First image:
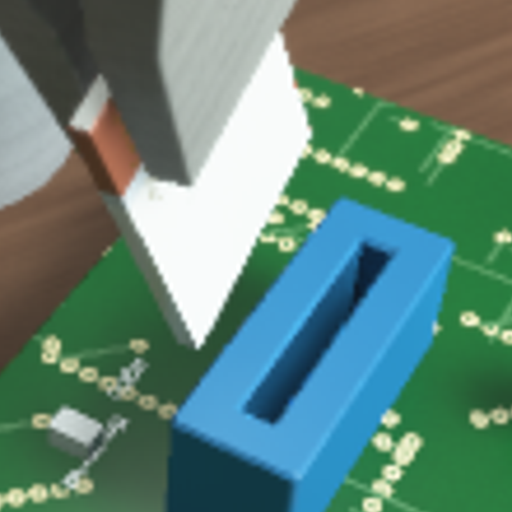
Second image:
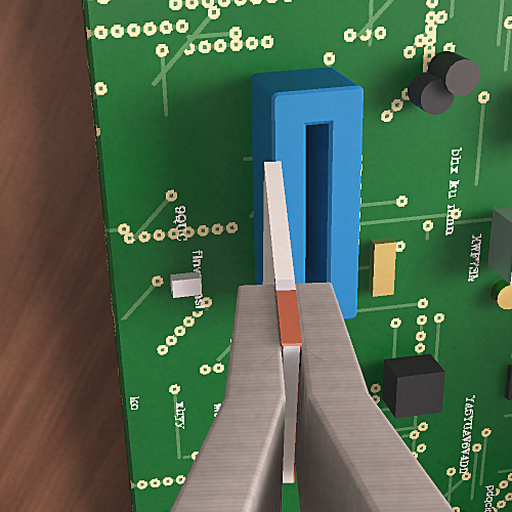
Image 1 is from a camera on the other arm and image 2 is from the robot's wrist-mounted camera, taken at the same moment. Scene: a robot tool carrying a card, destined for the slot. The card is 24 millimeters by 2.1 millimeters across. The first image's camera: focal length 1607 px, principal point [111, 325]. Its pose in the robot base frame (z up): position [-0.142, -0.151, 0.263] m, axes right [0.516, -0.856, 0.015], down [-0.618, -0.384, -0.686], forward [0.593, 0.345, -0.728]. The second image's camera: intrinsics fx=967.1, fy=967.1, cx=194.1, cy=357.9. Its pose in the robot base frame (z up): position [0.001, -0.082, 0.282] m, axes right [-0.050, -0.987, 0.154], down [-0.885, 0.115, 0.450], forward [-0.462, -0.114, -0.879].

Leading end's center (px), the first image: [246, 237]
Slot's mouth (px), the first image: [320, 325]
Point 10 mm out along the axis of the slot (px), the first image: [332, 246]
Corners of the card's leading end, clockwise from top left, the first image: [291, 130], [311, 135], [199, 350], [178, 343]
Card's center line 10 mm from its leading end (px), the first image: [221, 173]
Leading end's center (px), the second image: [271, 235]
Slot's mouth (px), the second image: [317, 213]
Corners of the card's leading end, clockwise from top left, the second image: [264, 161], [280, 160], [277, 300], [262, 301]
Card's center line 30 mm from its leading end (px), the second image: [287, 406]
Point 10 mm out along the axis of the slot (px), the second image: [337, 237]
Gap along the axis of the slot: 6.9 mm
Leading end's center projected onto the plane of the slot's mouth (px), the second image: [260, 218]
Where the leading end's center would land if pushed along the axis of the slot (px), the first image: [241, 290]

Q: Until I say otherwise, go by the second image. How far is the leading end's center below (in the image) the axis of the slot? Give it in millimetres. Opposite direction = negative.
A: 0.3

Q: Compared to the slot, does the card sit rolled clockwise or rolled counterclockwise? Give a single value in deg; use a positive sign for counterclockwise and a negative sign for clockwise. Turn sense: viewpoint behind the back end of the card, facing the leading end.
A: 1

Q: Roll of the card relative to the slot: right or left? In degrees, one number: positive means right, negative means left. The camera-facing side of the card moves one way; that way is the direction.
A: -1

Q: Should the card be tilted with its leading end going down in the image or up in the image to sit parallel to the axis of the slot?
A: Down

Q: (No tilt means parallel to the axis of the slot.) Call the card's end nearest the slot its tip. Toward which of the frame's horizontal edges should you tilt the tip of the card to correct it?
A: Toward the bottom edge

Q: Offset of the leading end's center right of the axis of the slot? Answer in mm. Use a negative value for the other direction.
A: -8.3

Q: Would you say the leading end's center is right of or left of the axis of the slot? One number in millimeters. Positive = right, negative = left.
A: -8.3

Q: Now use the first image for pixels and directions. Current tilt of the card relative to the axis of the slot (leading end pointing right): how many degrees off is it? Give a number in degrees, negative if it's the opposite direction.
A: 15
